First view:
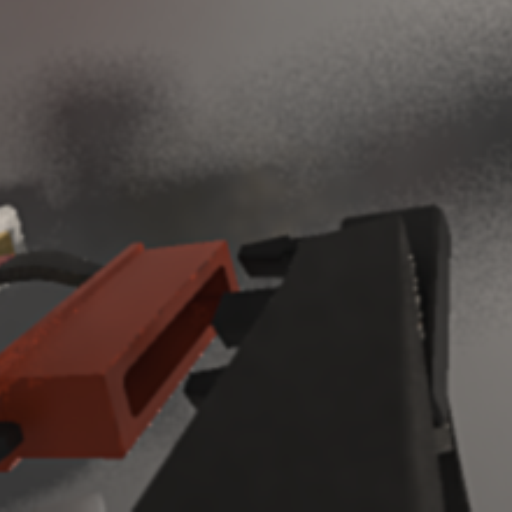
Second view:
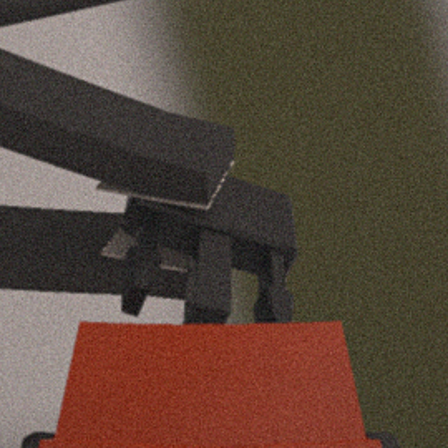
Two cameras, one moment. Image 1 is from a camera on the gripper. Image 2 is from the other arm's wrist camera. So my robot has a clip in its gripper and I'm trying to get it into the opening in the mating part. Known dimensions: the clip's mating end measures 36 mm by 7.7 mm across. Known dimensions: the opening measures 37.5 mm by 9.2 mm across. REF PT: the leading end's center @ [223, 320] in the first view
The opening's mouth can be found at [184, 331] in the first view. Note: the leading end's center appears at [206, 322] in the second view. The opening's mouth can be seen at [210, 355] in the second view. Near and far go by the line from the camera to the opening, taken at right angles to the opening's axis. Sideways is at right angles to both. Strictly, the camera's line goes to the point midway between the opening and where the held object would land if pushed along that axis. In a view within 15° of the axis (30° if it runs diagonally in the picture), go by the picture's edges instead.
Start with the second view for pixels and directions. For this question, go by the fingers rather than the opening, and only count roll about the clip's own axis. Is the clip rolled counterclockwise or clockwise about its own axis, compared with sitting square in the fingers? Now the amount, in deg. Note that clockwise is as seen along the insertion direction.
21 degrees counterclockwise
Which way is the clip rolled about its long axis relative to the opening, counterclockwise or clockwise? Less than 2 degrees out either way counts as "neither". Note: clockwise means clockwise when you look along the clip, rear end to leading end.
counterclockwise
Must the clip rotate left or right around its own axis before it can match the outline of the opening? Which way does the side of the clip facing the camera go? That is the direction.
left
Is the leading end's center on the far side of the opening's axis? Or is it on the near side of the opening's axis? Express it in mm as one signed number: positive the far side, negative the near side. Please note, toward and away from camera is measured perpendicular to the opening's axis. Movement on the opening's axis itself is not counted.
2
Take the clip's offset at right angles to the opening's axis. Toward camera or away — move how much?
2 mm toward the camera.
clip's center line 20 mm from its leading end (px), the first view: [305, 312]
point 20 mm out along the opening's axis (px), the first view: [262, 325]
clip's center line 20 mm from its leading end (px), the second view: [209, 260]
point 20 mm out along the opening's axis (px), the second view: [210, 285]
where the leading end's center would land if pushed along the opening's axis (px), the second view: [206, 364]
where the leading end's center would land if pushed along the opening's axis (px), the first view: [180, 323]
